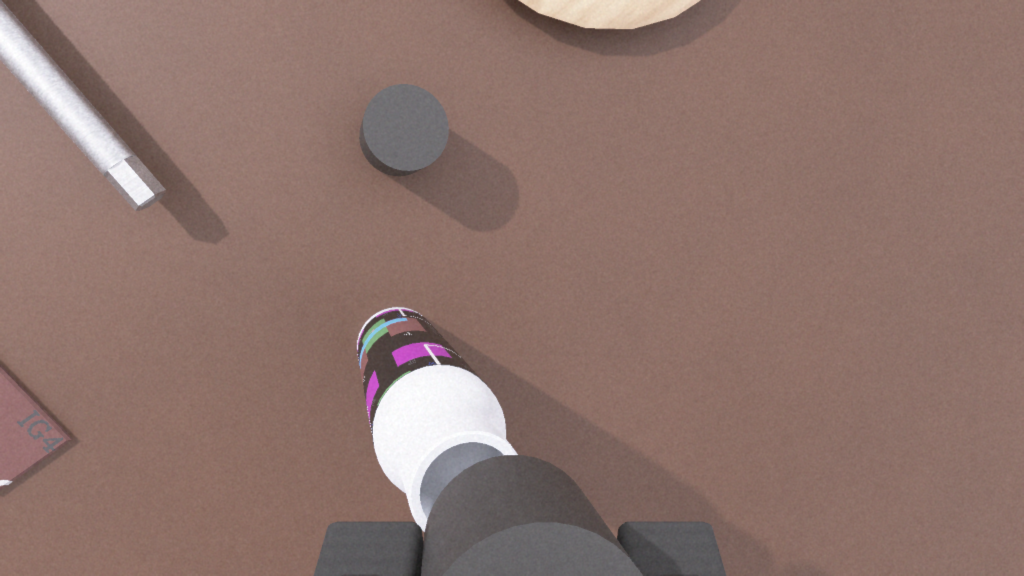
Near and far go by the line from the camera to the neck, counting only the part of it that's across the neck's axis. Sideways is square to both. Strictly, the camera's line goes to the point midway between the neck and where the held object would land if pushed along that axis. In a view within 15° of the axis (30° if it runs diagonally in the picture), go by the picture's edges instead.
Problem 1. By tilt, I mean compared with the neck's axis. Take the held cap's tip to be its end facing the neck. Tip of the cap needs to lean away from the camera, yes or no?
No
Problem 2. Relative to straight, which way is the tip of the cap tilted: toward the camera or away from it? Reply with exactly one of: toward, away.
away
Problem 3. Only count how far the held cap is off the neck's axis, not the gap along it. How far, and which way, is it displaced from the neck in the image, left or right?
1.6 mm right
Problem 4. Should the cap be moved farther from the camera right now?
No
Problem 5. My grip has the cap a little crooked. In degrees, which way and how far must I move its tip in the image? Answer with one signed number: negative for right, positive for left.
5.1°
